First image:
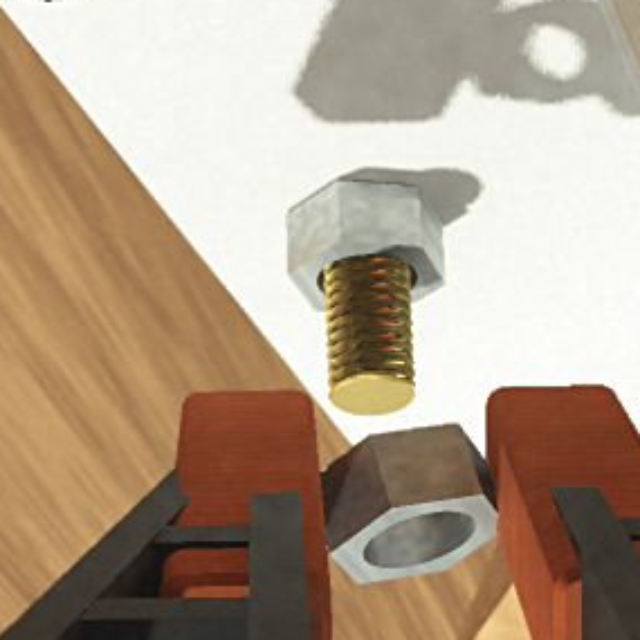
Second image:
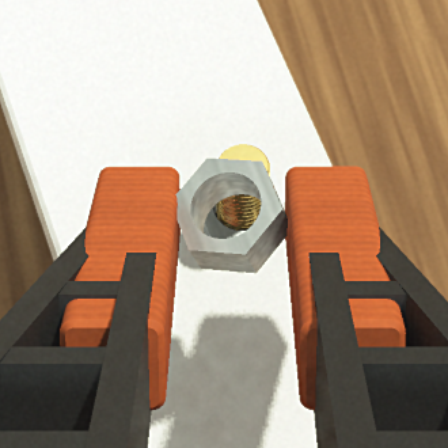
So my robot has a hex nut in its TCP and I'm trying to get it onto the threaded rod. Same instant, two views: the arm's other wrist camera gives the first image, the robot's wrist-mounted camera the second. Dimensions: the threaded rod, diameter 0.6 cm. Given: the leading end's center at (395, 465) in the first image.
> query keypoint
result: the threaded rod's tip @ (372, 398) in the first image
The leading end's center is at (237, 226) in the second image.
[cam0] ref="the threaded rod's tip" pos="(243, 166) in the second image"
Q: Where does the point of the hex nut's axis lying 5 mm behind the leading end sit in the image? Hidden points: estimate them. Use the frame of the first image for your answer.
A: (419, 538)
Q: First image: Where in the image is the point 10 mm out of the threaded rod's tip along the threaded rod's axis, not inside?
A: (378, 536)
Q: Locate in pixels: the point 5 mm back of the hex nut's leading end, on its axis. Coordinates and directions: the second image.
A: (225, 205)
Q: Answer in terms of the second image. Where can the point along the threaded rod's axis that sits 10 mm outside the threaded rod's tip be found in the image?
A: (243, 120)
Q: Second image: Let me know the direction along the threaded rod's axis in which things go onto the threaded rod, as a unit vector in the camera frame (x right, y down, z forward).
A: [0.00, 0.47, 0.88]
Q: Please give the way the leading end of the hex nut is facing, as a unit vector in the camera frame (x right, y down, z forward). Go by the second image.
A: [0.23, 0.44, 0.87]
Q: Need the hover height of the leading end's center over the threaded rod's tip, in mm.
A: 10.8 mm
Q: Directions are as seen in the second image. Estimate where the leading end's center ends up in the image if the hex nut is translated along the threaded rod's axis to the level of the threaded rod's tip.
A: (237, 271)
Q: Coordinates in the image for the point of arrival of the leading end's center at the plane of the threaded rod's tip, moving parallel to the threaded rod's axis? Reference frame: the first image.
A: (388, 306)
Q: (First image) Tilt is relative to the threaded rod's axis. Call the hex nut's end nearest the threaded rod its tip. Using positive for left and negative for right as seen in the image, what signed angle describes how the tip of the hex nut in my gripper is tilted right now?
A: 13.3°
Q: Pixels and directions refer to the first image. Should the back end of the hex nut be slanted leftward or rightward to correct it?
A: It should be slanted leftward.
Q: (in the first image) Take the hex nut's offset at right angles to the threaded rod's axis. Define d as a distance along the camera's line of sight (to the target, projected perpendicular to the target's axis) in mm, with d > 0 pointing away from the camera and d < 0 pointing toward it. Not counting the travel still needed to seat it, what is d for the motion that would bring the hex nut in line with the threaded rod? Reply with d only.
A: 12.3
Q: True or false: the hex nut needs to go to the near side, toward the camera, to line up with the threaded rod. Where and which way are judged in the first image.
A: False
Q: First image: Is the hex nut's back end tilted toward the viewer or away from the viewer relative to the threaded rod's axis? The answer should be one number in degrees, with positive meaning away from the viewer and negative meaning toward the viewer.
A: -0.9
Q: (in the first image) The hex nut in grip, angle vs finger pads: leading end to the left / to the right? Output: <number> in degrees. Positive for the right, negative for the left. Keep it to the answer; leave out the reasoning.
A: -13.3
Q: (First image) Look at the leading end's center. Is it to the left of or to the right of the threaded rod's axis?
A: right
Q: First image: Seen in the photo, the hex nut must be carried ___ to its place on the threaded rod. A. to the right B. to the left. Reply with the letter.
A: B
